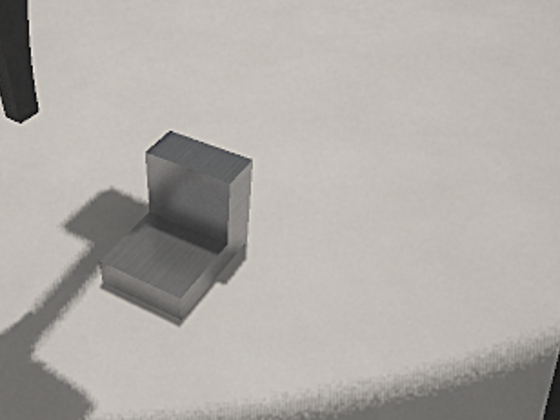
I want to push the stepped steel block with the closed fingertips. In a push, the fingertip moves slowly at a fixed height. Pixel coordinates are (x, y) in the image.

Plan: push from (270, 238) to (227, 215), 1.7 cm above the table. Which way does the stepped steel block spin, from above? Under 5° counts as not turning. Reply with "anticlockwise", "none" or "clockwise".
anticlockwise
